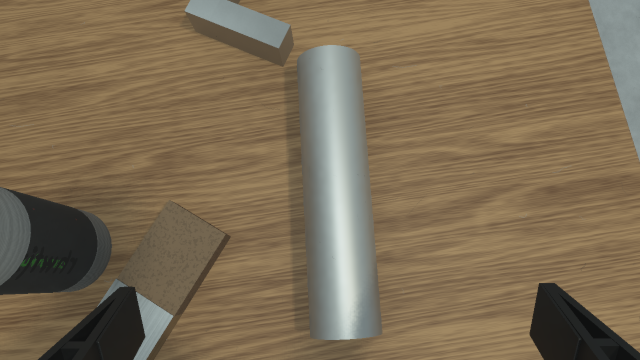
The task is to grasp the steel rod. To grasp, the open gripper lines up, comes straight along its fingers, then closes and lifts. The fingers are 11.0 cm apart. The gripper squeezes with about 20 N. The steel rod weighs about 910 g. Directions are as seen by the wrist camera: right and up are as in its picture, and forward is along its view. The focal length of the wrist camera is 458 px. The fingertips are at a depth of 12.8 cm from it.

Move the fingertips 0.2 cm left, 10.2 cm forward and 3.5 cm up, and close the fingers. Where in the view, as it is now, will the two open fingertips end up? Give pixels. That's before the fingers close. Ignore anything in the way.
(214, 185) and (433, 182)

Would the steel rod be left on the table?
No

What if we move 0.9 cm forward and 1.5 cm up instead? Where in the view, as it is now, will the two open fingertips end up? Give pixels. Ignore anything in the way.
(152, 253) and (518, 249)

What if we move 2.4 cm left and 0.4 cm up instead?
(55, 298) and (447, 295)

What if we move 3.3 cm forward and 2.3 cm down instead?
(176, 349) and (489, 348)
